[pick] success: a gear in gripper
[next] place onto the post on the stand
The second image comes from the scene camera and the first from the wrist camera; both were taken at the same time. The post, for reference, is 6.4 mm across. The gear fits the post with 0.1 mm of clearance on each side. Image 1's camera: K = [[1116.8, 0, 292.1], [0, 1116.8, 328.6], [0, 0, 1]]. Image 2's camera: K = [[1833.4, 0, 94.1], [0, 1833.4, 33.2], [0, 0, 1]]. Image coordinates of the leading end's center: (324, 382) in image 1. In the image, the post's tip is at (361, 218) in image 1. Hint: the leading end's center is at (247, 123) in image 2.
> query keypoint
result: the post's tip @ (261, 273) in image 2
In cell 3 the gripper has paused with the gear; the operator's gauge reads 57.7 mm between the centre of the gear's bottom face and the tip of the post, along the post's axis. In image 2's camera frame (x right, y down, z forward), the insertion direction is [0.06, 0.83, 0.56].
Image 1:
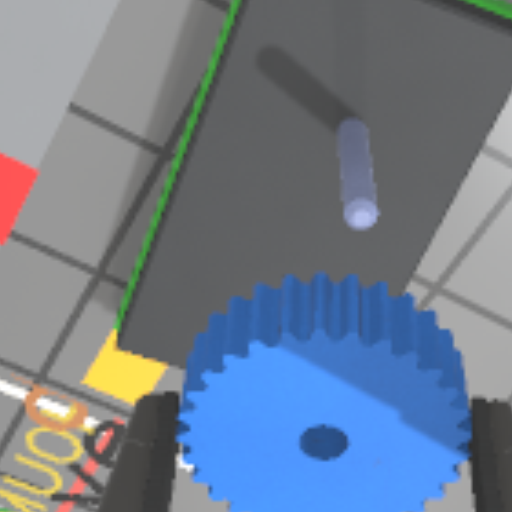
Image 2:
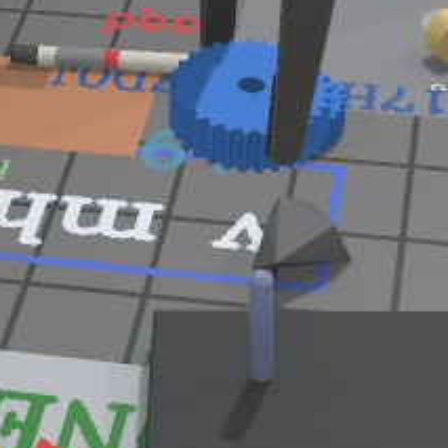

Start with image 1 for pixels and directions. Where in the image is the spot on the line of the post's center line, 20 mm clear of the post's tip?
(367, 276)
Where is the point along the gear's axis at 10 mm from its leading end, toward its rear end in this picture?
(323, 433)
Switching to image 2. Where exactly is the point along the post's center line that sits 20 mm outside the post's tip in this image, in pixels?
(260, 215)
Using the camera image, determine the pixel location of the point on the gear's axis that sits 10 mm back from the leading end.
(250, 90)
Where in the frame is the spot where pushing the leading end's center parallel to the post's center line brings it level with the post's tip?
(250, 299)
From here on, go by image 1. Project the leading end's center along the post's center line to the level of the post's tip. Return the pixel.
(316, 187)
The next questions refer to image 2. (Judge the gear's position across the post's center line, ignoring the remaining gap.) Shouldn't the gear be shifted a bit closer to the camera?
No
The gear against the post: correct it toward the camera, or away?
away
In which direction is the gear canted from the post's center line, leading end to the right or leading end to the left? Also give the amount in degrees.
Left, 5 degrees
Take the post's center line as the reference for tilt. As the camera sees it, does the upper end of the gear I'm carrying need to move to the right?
No
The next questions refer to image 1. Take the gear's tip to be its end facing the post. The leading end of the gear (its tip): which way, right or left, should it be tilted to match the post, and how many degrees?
Left, 3°
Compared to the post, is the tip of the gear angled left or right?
Right.
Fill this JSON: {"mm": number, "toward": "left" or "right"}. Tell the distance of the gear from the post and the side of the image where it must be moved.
{"mm": 7.9, "toward": "right"}
